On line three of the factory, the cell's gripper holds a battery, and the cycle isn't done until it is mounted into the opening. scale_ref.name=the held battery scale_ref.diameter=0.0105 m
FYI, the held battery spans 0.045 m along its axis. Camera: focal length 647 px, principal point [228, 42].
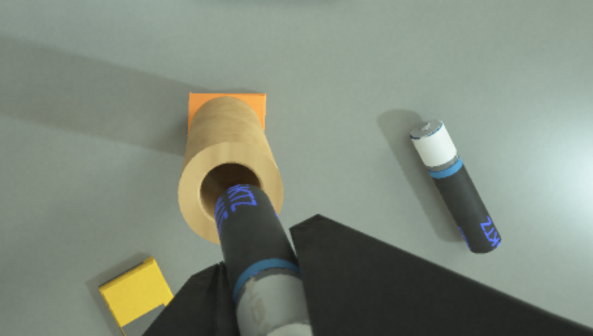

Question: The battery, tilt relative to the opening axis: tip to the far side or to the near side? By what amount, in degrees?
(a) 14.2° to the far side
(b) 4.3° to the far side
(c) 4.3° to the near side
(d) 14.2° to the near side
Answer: c
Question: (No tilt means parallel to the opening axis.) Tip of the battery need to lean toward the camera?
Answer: No
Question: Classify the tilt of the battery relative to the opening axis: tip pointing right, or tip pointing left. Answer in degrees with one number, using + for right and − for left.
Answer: -4.5
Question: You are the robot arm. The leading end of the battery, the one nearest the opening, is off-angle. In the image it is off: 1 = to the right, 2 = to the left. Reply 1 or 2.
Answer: 2
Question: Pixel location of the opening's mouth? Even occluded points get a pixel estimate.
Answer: [230, 194]
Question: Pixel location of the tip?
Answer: [243, 211]
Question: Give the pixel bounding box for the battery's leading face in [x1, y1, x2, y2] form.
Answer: [215, 184, 270, 238]
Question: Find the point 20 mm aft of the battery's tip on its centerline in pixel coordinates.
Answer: [260, 263]
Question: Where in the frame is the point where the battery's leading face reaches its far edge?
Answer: [246, 238]
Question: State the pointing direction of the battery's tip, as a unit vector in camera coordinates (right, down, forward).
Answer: [-0.11, -0.13, 0.99]
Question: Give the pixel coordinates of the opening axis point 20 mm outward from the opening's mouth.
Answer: [234, 230]
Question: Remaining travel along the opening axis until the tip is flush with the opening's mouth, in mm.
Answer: 10 mm
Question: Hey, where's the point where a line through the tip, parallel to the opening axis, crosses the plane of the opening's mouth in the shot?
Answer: [241, 195]
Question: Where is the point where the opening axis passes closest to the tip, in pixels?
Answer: [232, 210]
